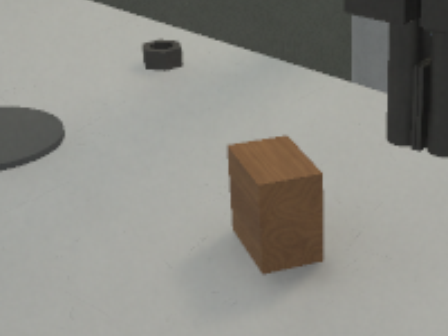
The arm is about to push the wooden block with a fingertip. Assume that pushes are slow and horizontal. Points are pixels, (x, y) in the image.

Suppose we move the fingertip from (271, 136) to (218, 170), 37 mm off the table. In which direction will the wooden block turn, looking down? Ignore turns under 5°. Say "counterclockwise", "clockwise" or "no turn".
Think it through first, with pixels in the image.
In the image, it goes mostly left.
The center of mass is at (275, 202). Projected to the push's height, it's at (274, 175).
The push's line passes above the center of mass.
Pushing left, above the center of mass, turns it counterclockwise.
Answer: counterclockwise
